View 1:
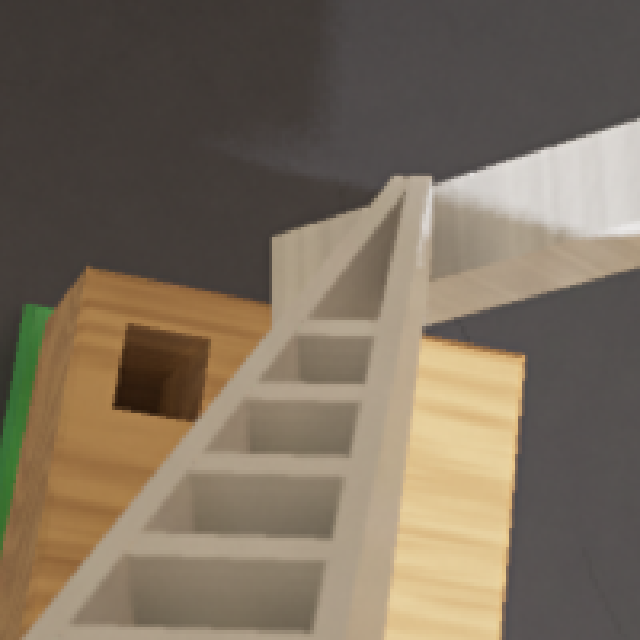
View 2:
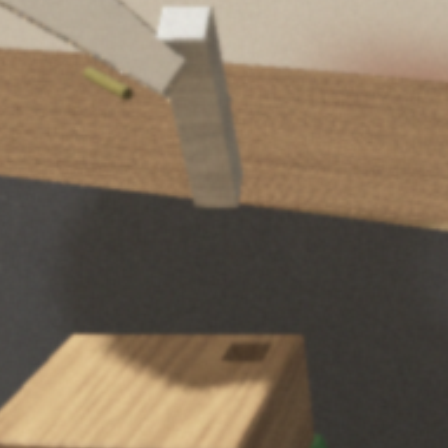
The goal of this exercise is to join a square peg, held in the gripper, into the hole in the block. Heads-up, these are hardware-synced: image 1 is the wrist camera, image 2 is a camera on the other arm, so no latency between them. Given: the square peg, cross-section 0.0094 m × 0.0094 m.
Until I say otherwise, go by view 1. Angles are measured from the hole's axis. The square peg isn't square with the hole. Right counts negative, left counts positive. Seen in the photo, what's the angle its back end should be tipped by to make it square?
34°
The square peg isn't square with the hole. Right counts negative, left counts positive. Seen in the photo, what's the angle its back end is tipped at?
-34°
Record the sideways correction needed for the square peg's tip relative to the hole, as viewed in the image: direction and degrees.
Right, 34°
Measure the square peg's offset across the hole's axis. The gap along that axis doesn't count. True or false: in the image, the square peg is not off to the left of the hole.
True
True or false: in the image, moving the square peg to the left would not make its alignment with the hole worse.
True
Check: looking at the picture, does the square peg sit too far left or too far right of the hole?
Too far right
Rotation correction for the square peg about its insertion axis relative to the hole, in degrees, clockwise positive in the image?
+4
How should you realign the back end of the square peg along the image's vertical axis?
Tilt it down
